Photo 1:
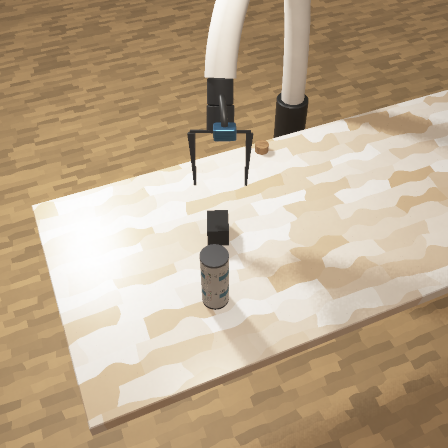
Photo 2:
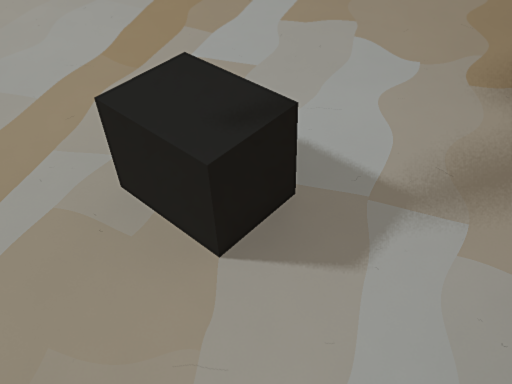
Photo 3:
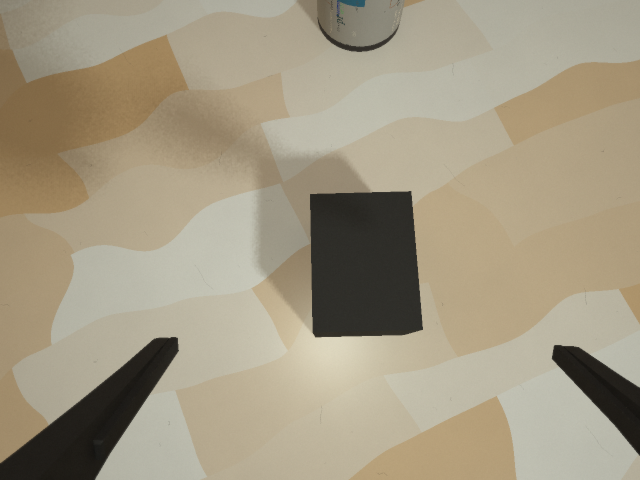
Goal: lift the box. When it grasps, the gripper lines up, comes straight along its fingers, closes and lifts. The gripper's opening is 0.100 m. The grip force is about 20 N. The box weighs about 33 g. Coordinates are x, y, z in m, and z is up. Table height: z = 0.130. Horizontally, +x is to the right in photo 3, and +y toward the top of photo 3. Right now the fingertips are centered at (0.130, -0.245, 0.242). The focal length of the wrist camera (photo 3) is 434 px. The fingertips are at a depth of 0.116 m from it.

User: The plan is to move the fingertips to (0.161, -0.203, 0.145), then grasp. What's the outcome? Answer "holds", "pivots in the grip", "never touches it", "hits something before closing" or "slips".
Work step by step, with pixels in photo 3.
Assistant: Open fingertips: (306, 264) and (504, 268)
Their height above the table: 0.015 m
Way in: clear.
The fingers overlap it by 0.037 m from their tips.
Width at the pads: 0.045 m
Once gripped, the pads press on it head-on.
Weight: about 33 g
Center of mass: (360, 269)
The pads can hold that.
Answer: holds

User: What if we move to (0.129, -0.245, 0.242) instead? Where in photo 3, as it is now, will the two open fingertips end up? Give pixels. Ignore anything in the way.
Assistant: (173, 343) and (546, 351)

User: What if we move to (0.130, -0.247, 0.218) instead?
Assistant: (201, 351) and (514, 358)

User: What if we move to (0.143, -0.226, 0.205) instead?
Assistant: (252, 293) and (529, 298)

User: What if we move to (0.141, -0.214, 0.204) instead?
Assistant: (247, 260) and (518, 265)
